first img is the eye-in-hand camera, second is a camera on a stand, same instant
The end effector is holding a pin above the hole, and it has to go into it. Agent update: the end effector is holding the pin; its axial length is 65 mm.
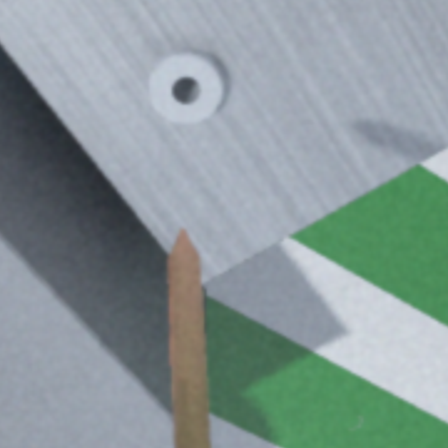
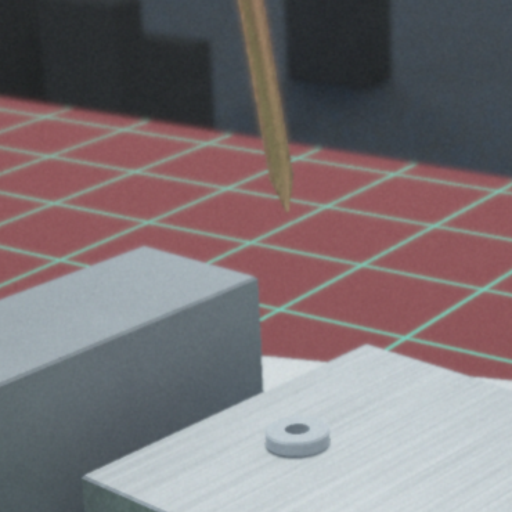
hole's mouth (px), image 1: [186, 90]
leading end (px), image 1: [182, 229]
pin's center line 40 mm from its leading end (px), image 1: [191, 434]
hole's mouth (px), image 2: [297, 428]
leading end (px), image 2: [287, 211]
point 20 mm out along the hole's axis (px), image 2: [293, 335]
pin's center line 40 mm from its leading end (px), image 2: [251, 3]
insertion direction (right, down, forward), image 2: [0.03, 0.93, 0.38]
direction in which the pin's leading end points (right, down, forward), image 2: [0.14, 0.89, 0.43]
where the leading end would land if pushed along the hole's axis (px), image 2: [297, 428]
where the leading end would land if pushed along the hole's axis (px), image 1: [185, 90]

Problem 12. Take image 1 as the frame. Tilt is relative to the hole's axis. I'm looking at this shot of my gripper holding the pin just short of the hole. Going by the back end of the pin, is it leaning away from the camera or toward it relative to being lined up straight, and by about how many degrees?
Away from the camera, 7°

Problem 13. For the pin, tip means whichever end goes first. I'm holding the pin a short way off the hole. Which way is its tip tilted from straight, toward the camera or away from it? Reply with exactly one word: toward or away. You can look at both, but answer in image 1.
toward

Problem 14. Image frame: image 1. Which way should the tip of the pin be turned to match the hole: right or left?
Right

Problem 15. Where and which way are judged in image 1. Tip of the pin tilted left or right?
Left

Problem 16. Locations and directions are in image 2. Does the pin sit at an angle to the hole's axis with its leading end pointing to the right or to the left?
right

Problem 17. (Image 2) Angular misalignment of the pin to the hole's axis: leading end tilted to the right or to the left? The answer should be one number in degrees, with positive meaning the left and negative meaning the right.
-7
